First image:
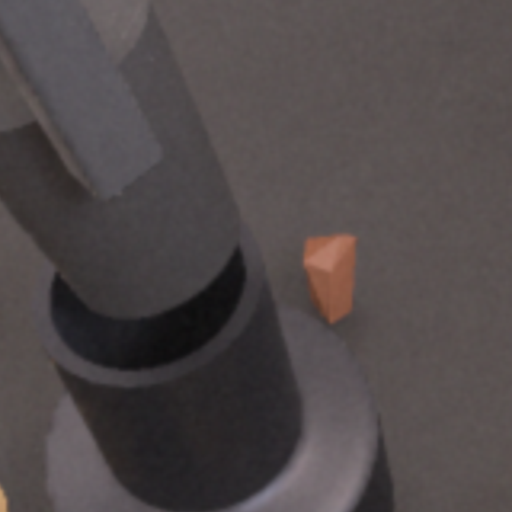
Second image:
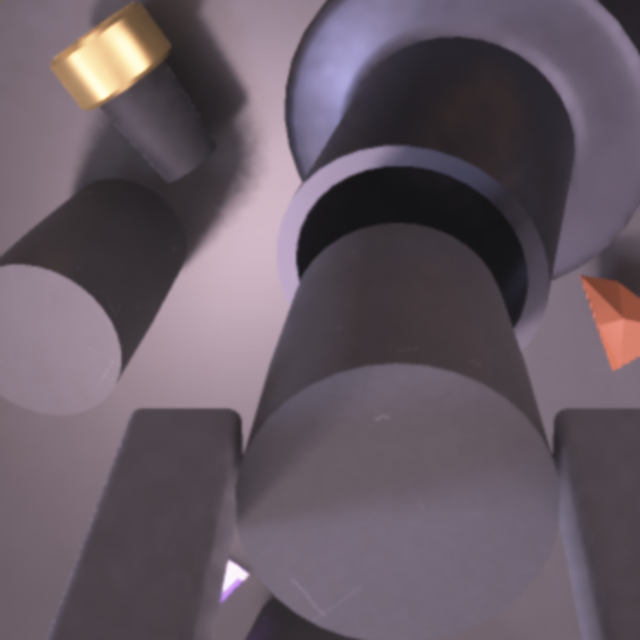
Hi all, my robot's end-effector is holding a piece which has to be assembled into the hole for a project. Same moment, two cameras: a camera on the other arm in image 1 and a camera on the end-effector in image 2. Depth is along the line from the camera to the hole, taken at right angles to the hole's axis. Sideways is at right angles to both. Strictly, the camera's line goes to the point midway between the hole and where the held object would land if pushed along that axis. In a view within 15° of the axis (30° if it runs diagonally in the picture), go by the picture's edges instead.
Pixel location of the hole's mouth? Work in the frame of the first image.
[146, 284]
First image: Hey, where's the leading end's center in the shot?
[156, 247]
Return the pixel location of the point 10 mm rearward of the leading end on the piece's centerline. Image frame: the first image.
[130, 203]
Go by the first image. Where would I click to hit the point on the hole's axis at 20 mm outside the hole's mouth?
[115, 204]
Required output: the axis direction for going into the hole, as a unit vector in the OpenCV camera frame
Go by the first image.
[0.01, 0.57, 0.82]
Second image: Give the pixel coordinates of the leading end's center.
[397, 321]
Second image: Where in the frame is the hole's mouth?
[410, 272]
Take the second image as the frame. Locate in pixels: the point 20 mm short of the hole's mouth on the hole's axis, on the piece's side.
[378, 354]
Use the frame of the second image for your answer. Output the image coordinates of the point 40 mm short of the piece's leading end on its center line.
[397, 498]
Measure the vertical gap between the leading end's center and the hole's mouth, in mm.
6.7 mm
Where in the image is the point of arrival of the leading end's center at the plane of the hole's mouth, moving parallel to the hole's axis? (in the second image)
[407, 295]
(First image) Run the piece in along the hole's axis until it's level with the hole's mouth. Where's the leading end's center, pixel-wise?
[166, 272]
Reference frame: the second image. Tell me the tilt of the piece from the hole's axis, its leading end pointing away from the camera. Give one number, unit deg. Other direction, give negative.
+9
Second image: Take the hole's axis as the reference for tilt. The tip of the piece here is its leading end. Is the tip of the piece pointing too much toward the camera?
No
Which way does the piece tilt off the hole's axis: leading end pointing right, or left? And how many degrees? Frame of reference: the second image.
Left, 9 deg
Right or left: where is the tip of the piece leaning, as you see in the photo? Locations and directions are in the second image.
left
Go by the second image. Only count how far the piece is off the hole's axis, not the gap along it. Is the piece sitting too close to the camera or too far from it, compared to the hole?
Too far
